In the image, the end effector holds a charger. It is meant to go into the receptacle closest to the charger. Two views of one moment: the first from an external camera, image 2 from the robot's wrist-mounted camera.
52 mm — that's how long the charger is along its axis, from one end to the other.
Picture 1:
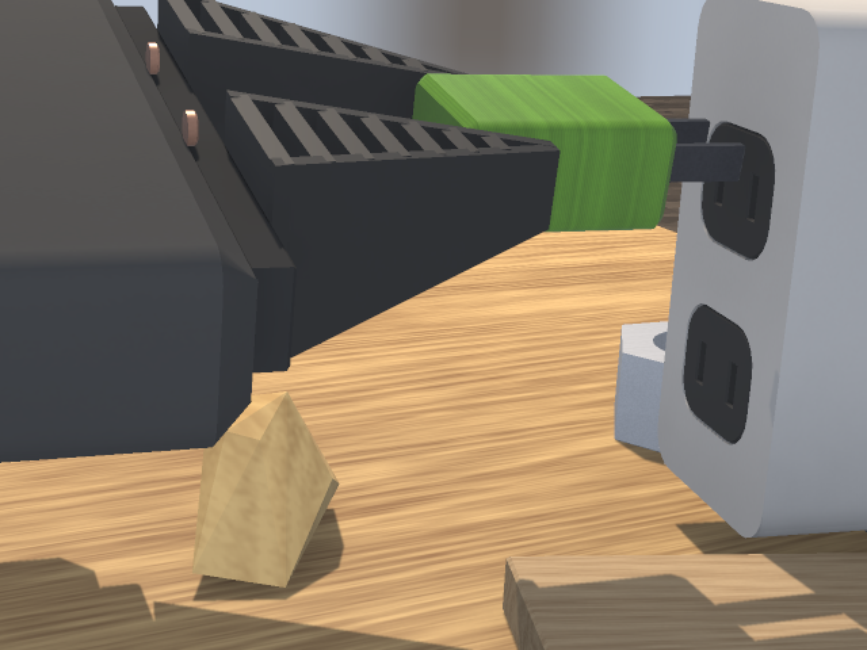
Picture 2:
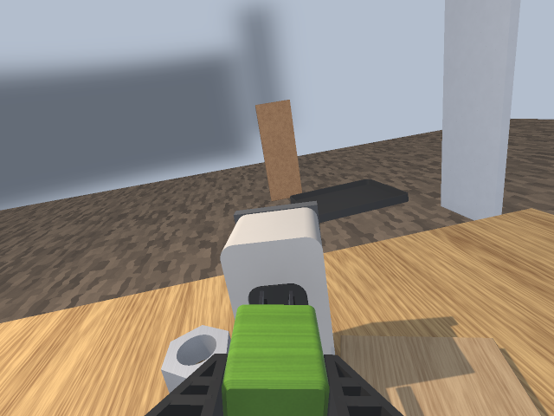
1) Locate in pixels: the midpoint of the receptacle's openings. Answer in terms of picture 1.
(735, 189)

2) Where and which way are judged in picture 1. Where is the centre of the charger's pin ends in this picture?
(723, 149)

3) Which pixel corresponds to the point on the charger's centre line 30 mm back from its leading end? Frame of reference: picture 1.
(563, 150)

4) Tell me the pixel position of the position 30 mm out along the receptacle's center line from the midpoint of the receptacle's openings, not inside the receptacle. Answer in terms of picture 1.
(573, 189)

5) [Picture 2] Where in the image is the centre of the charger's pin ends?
(276, 296)

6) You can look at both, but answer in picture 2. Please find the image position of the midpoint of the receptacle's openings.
(278, 305)

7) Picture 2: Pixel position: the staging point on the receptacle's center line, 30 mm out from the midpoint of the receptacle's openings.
(273, 357)

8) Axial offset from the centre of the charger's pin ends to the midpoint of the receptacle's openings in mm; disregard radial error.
3 mm

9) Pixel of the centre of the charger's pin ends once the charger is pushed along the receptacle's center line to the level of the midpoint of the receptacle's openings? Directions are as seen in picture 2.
(276, 292)

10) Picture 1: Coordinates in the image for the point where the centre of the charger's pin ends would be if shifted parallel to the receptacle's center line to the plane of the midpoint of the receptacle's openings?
(740, 149)

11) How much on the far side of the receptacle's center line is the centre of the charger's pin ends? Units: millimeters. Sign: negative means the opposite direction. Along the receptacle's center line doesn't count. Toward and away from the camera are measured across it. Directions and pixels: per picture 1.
-2

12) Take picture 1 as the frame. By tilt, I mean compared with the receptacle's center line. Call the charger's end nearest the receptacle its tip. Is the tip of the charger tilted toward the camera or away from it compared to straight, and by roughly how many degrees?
Away from the camera, 4°

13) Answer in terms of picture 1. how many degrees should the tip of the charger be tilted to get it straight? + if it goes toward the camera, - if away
+4°

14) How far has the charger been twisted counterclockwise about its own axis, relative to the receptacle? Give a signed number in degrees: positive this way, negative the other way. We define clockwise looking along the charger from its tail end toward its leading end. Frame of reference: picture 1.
-9

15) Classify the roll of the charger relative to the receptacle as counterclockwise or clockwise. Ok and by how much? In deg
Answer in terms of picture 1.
clockwise, 9 deg

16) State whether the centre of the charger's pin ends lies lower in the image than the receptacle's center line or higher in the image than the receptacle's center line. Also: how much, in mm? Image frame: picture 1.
higher, 7 mm

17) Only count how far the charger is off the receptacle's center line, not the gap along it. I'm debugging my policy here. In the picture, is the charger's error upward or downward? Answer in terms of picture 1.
Upward

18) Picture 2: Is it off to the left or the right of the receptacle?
left

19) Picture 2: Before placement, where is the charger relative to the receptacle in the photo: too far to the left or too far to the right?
It's too far to the left.
